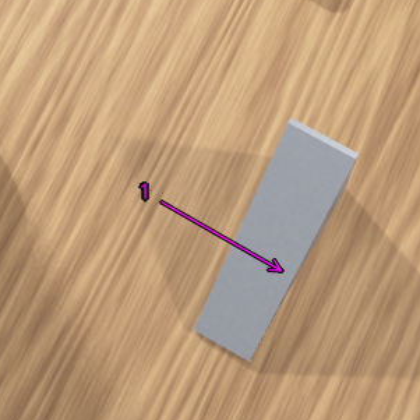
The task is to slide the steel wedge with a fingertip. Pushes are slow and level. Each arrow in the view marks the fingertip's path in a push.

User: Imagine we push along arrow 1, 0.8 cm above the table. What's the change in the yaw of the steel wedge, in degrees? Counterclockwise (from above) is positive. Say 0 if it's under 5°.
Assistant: 43
